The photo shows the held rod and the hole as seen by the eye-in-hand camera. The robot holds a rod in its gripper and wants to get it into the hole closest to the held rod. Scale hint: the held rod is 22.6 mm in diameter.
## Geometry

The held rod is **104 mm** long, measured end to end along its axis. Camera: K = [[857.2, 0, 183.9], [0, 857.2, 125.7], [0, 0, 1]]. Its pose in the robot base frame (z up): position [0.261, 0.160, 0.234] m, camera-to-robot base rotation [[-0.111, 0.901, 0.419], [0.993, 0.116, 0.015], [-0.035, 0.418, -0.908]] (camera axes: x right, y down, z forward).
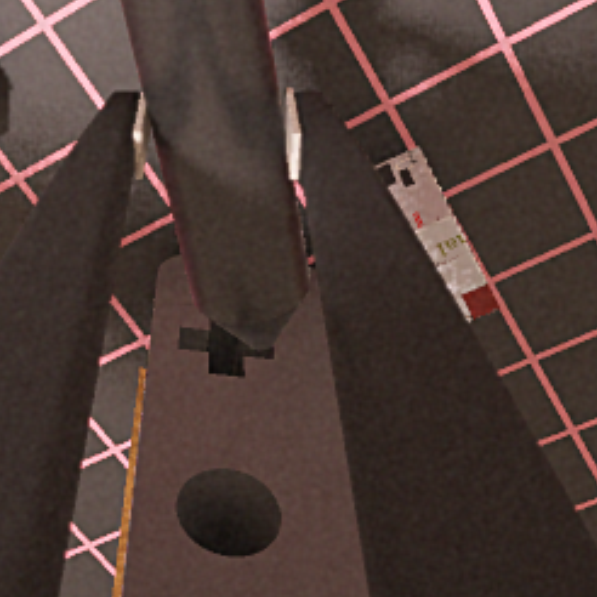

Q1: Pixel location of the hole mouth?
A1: x=228, y=510
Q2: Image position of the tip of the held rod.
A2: x=262, y=341
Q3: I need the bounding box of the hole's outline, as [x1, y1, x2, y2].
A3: [176, 468, 281, 557]
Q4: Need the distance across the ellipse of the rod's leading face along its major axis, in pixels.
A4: 25
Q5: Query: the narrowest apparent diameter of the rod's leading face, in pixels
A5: 16
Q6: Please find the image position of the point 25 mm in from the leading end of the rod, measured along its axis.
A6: x=240, y=234
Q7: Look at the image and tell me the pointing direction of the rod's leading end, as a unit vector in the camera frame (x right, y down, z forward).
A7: [0.20, 0.89, 0.41]
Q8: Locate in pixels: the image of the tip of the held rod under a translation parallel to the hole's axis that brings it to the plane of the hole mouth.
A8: x=231, y=505
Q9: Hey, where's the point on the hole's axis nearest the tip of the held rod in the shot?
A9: x=259, y=345
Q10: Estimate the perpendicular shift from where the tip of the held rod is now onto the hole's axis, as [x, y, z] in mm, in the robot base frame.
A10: [0.0, -0.6, 1.3]
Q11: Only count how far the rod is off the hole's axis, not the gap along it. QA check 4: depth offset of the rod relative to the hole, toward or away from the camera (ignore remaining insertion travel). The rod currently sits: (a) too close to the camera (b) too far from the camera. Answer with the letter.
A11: b
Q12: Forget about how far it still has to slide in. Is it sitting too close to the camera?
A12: No
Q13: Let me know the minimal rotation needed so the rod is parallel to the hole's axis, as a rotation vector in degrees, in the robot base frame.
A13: [0, -1, -18]
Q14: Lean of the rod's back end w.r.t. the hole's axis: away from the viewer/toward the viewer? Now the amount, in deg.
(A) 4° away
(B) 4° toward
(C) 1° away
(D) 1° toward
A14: B
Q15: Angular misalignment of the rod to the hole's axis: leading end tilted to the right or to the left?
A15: right
